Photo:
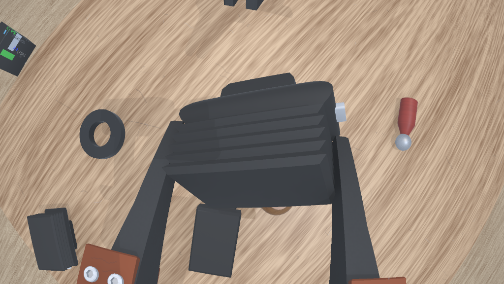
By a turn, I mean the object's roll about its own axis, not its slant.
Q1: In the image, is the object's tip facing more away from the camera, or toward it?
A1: away
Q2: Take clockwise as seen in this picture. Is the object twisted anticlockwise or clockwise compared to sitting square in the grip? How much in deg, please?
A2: anticlockwise, 21°
